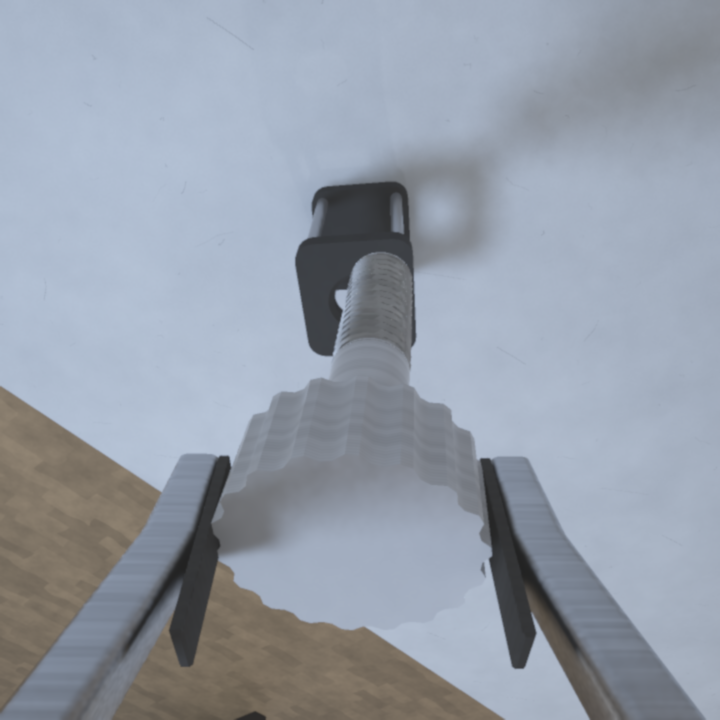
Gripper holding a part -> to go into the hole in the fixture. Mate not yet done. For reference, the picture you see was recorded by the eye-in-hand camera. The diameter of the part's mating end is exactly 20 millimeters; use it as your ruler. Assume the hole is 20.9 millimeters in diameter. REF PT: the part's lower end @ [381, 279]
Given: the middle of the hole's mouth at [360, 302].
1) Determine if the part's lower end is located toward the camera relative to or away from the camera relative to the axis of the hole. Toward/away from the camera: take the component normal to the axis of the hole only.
toward

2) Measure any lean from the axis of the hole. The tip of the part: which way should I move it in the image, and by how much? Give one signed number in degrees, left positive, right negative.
3°

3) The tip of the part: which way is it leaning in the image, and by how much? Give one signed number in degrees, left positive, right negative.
-3°
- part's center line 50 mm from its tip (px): [370, 375]
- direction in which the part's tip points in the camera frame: [0.08, -0.58, 0.81]
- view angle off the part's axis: 28 deg
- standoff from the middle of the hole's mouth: 33 mm
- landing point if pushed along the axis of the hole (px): [382, 237]
